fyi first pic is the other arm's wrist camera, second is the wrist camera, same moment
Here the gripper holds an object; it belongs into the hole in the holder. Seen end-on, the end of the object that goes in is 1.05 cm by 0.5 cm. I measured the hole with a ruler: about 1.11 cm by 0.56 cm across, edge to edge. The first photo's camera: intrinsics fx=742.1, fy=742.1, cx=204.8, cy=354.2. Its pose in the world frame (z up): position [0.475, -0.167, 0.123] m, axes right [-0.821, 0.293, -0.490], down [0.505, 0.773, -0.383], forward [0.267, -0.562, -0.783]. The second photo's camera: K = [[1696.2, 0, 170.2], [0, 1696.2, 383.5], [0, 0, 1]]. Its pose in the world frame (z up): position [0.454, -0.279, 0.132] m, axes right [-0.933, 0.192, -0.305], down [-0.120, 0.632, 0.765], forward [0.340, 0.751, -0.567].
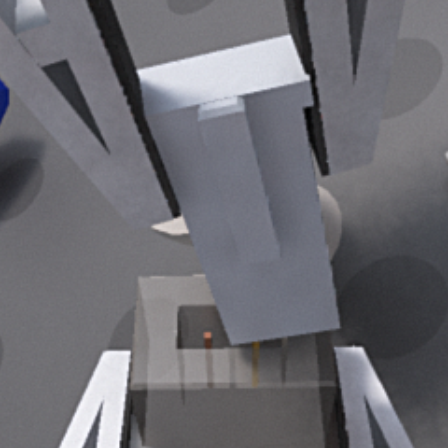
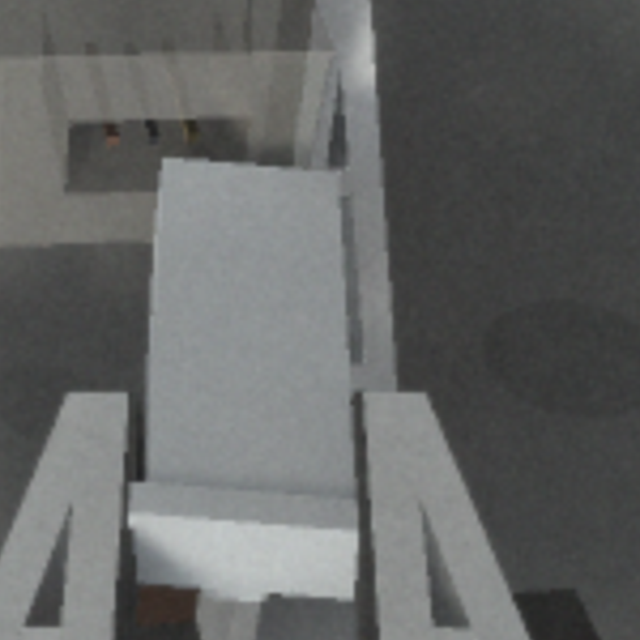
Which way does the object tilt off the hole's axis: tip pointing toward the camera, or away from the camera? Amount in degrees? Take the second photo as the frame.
away, 4°

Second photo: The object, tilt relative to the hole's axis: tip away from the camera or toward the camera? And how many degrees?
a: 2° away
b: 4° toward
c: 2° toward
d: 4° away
d

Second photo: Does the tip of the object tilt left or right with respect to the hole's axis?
right

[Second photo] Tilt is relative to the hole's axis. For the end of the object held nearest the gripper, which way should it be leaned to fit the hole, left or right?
right

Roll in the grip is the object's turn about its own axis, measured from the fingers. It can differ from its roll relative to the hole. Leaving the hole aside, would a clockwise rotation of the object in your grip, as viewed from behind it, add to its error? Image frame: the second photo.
Yes

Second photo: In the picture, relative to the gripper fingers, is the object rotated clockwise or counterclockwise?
It's rotated clockwise.

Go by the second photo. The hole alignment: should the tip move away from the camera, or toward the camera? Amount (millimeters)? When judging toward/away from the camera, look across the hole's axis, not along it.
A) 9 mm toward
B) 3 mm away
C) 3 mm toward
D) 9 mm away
C

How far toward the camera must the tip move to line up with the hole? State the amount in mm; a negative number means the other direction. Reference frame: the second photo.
3
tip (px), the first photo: (283, 318)
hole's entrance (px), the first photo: (231, 326)
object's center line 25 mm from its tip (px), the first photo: (227, 107)
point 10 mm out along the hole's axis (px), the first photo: (230, 258)
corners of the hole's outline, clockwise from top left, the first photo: (177, 305), (285, 303), (288, 347), (176, 349)
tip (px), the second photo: (245, 193)
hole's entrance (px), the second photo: (157, 156)
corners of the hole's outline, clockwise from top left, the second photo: (69, 121), (253, 116), (240, 188), (63, 194)
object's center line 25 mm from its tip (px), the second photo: (245, 515)
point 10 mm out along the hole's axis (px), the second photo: (187, 269)
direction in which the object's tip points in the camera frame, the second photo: [0.03, -0.73, 0.69]
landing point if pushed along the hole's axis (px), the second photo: (236, 167)
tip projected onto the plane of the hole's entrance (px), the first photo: (282, 333)
